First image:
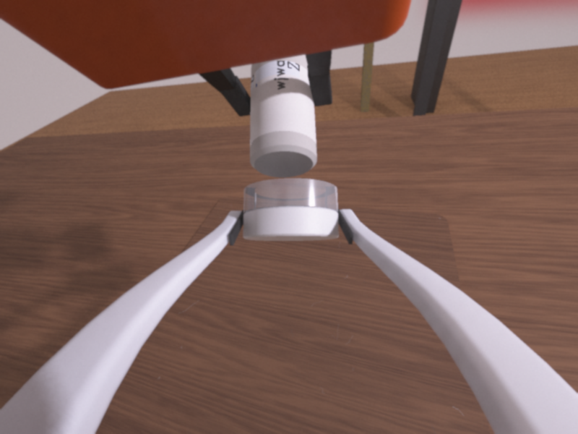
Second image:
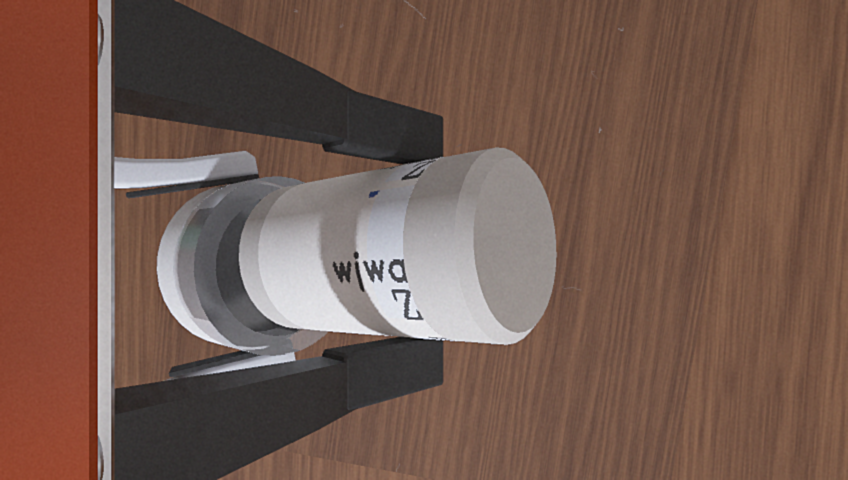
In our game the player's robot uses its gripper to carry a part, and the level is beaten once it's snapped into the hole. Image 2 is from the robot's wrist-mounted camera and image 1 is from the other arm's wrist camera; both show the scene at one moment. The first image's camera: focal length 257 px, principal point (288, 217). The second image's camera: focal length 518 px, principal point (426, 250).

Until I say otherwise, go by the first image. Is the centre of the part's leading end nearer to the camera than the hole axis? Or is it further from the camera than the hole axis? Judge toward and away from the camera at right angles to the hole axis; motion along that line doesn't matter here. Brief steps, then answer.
The first image: leading end at (283, 165), hole at (290, 191)
The second image: leading end at (297, 257), hole at (284, 265)
Let g be the gap along the axis, d the offset away from the first image's camera, and s the offset to the right in the first image
s ≈ -3.3 mm
In the first image it looks 12.9 mm out along the axis: 0.97 g - 0.24 d = 12.9
In the second image it looks 2.9 mm out along the axis: 0.51 g + 0.82 d + 0.24 s = 2.9
Solving: g = 12.5 mm, d = -3.3 mm
=> nearer
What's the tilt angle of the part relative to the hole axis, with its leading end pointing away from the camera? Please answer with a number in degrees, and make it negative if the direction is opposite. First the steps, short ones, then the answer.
Leading end at (283, 165)
50 mm back along its center line: (281, 82)
If it were straight, that would be at (283, 74)
The difference has a component of 7.0 px further from the camera
At about 1.24 px/mm, that's 7.0 / 1.24 = 5.6 mm
Its back end leans asin(5.6 / 50) = 6° that way, so its leading end points nearer to the camera
=> -6
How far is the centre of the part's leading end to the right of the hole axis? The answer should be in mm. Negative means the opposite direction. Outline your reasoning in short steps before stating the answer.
Leading end at (283, 165), hole at (290, 191)
Gap along the axis ≈ 12.5 mm
Pushed straight in, it lands at (283, 189)
Its miss has a component of 6.5 px to the left
Scale that way ≈ 1.99 px/mm
Offset = 6.5 / 1.99 = 3.3 mm
=> -3.3
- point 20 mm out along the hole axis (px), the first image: (290, 153)
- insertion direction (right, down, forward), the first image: [0.01, 0.99, -0.14]
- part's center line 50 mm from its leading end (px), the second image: (473, 247)
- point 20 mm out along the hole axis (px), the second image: (329, 267)
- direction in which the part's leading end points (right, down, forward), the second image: [-0.79, 0.04, 0.61]
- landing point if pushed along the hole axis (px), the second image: (270, 256)
